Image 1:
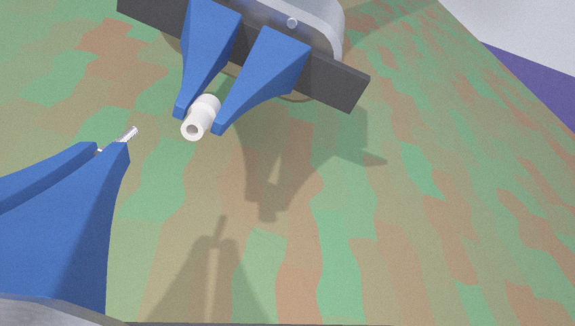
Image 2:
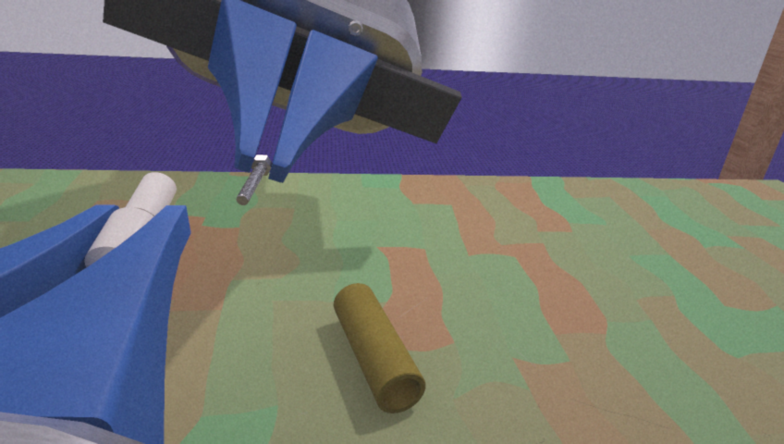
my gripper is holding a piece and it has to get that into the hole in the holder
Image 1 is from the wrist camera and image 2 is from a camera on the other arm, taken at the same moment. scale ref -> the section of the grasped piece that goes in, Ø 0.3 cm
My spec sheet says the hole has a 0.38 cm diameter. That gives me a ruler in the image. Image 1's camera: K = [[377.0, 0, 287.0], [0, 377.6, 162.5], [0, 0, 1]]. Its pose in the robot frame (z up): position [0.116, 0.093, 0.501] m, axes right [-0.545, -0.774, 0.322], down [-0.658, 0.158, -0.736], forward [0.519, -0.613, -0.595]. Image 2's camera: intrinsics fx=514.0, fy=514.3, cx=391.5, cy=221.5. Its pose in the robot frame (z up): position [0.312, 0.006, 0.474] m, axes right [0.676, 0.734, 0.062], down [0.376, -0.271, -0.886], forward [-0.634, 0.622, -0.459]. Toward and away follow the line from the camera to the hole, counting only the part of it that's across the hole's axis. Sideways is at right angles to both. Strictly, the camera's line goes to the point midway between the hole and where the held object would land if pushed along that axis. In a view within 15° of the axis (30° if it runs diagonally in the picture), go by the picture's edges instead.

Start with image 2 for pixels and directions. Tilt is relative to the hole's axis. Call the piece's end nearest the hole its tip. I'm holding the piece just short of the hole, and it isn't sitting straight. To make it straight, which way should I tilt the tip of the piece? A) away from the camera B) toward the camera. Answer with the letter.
A

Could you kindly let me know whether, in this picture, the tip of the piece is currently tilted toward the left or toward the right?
The tip is tilted toward the left.
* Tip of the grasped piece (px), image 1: [134, 130]
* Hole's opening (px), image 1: [192, 130]
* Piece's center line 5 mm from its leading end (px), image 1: [126, 136]
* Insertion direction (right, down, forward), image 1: [0.01, -0.44, 0.90]
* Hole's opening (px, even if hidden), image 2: [159, 186]
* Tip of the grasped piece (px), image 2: [242, 200]
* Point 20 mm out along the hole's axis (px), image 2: [184, 139]
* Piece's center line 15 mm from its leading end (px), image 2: [259, 169]
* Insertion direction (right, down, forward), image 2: [0.03, 0.64, -0.77]
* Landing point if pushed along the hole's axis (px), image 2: [240, 206]
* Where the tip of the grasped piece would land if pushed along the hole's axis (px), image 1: [136, 127]
